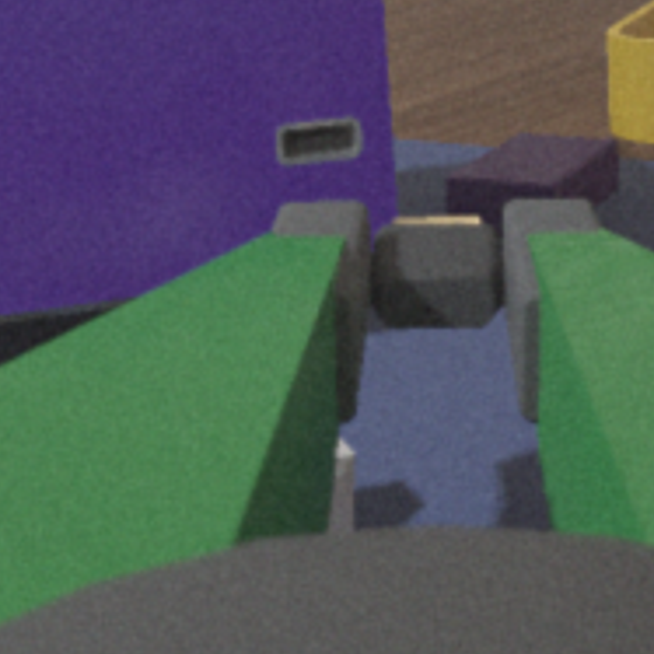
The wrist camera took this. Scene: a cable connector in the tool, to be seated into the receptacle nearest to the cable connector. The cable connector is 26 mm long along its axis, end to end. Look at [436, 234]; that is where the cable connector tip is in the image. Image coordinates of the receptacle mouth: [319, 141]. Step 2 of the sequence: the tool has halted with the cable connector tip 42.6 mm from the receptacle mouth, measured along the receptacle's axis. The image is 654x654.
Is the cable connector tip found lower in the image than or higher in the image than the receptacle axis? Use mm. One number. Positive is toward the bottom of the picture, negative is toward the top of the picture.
1.9
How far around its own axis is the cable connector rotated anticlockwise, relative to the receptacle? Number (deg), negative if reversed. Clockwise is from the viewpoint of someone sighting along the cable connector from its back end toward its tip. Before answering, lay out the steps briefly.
Across its tip, its midline runs from [391, 234] to [480, 233]
Matched to the receptacle, that would run from [392, 236] to [480, 231]
So it's rolled about 3° clockwise
So: -3
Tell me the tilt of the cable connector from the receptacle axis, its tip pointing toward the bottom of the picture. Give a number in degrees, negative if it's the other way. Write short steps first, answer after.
Tip at [436, 234]
20 mm back along its center line: [436, 285]
If it were straight, that would be at [481, 287]
The difference has a component of 3.7 px toward the top of the picture
At about 8.79 px/mm, that's 3.7 / 8.79 = 0.4 mm
Its back end leans asin(0.4 / 20) = 1° that way, so its tip points toward the bottom of the picture
So: 1
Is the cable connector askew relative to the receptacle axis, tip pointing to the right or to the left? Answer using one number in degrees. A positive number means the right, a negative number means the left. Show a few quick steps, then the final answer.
Tip at [436, 234]
20 mm back along its center line: [436, 285]
If it were straight, that would be at [481, 287]
The difference has a component of 43.4 px to the left
At about 8.98 px/mm, that's 43.4 / 8.98 = 4.8 mm
Its back end leans asin(4.8 / 20) = 14° that way, so its tip points to the right
So: 14
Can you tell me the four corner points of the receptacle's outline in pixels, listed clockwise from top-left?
[280, 130], [354, 122], [357, 151], [283, 160]
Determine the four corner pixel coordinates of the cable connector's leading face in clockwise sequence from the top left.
[391, 217], [480, 216], [481, 250], [392, 251]
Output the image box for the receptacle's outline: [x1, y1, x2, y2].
[280, 122, 357, 160]
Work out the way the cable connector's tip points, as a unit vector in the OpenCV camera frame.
[0.00, -0.22, 0.98]
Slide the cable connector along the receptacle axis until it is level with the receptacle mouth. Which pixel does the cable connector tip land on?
[365, 151]
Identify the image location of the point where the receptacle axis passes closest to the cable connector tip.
[380, 223]
